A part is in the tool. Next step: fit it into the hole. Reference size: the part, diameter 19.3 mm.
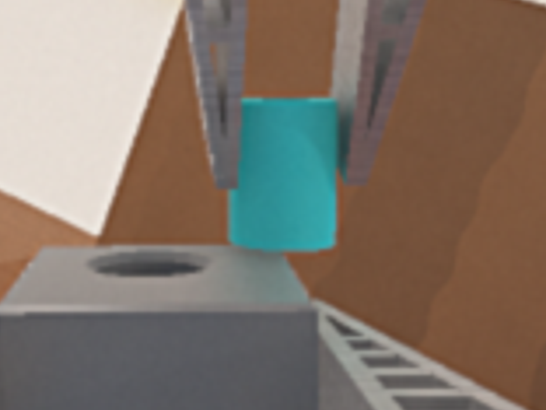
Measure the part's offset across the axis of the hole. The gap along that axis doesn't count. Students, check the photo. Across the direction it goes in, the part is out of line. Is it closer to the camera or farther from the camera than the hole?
Farther
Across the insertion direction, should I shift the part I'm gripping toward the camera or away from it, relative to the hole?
I should shift it toward the camera.
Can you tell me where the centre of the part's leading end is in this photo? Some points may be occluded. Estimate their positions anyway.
x=281, y=241
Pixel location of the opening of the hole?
x=149, y=263
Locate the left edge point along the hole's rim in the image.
x=93, y=263
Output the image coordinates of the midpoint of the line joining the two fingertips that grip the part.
x=283, y=166
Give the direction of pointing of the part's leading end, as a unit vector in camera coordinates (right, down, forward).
[0.00, 0.99, 0.10]
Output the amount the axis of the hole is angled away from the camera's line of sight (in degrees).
78.5
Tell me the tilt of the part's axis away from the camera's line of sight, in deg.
80.1
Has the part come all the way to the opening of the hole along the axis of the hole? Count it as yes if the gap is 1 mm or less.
Yes
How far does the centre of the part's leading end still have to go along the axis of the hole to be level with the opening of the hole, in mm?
0.9 mm
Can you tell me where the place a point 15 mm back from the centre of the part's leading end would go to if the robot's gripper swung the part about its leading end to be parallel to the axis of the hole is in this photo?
x=280, y=161
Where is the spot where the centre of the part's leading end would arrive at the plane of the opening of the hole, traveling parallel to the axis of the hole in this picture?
x=281, y=246
